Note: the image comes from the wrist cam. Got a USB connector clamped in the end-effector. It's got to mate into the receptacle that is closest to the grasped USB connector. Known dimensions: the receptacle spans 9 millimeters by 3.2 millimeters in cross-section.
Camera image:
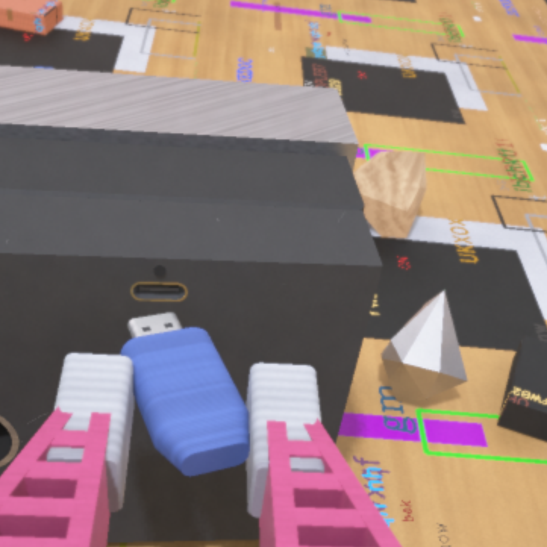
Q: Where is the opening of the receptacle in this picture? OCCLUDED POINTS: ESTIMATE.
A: (159, 291)
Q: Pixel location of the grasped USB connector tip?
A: (151, 320)
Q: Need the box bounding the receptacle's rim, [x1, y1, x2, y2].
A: [133, 283, 185, 299]
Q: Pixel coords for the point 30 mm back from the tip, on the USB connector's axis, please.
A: (212, 451)
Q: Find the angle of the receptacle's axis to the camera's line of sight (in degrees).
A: 36 deg
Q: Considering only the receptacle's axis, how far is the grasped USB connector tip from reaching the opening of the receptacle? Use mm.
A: 8 mm
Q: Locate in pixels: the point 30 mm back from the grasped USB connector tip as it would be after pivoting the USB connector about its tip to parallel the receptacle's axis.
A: (154, 455)
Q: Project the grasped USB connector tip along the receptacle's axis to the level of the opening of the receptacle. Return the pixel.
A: (151, 291)
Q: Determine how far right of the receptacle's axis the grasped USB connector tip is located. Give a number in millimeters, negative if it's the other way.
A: -1
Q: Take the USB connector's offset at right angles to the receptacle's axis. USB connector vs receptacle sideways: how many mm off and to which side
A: 1 mm, left
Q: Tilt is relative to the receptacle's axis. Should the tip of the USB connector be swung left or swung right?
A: It should be swung right.
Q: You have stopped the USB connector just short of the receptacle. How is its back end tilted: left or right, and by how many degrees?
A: Right, 16°
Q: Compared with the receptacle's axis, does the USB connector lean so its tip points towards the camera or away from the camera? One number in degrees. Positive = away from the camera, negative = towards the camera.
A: -1
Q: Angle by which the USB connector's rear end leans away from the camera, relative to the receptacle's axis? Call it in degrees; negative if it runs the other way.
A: 1
